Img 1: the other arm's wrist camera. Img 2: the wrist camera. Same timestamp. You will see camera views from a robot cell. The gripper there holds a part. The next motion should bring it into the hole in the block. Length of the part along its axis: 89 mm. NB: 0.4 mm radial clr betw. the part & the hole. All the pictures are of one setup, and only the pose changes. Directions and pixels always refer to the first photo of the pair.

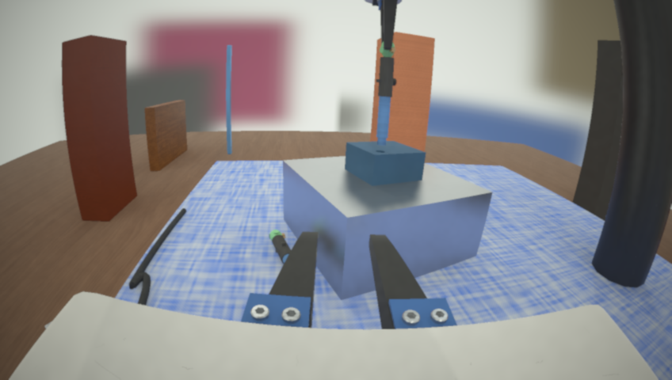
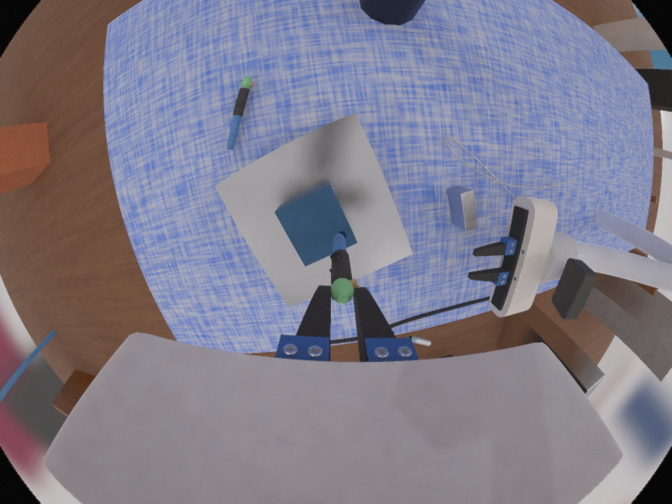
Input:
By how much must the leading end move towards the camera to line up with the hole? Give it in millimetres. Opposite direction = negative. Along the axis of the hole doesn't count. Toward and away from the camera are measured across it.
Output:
2.6

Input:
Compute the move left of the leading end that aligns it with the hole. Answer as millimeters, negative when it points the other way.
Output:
0.3

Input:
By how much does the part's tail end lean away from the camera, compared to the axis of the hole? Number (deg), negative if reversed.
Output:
3

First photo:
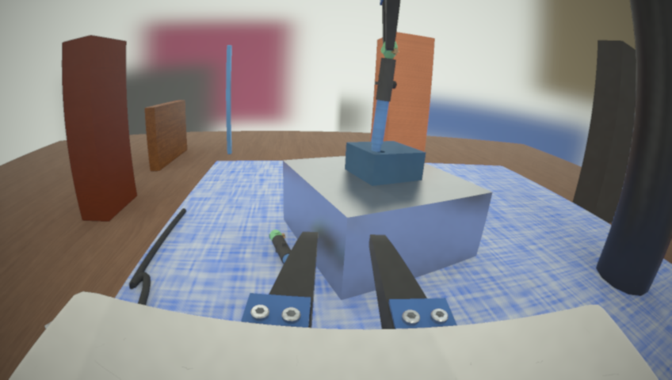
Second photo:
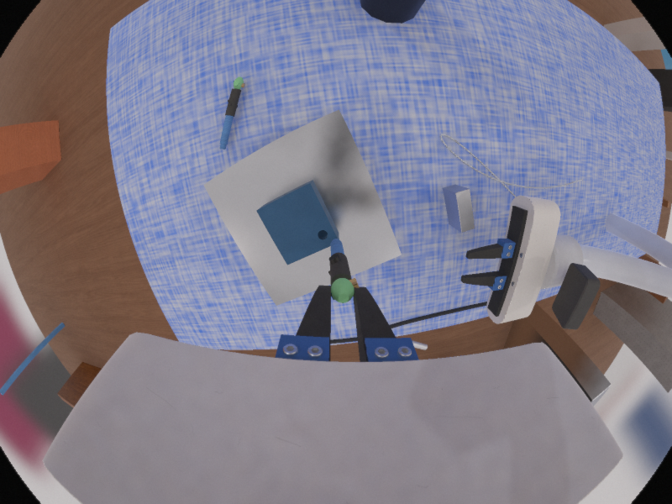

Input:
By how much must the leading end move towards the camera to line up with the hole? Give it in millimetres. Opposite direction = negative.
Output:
-11.6

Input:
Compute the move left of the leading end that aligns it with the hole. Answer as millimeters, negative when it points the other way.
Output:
-4.0

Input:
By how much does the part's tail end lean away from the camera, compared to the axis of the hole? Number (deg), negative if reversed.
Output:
-1

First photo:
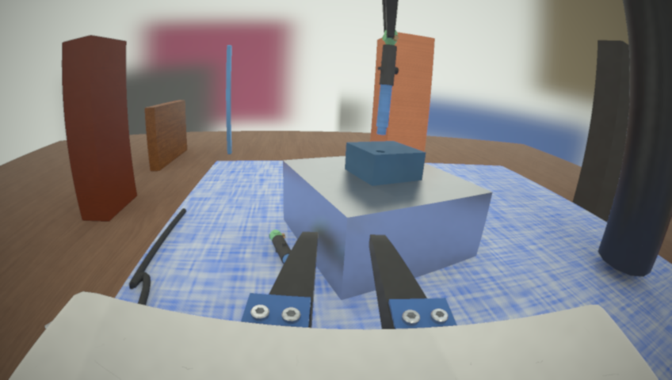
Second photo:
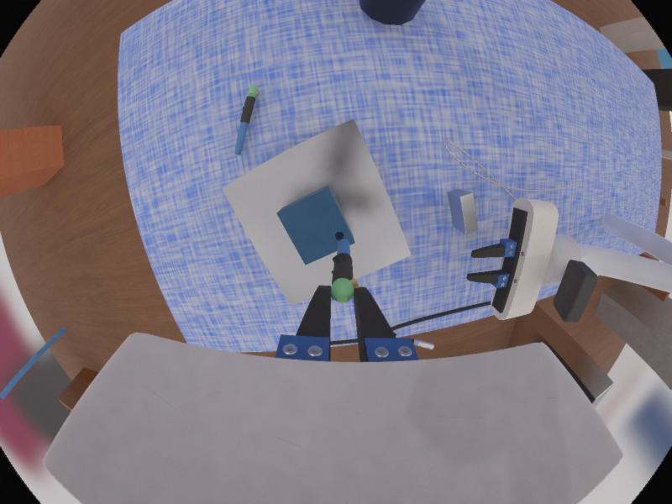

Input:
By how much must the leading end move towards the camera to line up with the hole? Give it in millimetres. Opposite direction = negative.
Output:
-3.2

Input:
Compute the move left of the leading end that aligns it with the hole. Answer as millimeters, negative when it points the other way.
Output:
-0.6

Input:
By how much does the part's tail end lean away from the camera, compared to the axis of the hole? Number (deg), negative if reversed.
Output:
3

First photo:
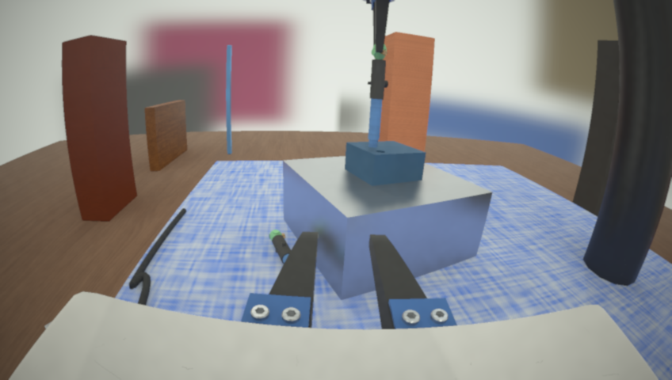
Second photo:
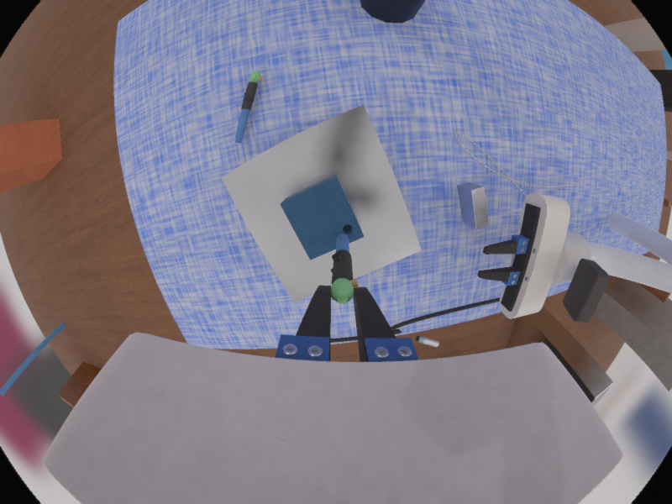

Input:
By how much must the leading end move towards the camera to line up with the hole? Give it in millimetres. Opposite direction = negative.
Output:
3.2

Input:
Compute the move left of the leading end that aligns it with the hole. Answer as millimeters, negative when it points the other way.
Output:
-6.6

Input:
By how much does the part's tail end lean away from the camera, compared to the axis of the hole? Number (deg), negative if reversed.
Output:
2
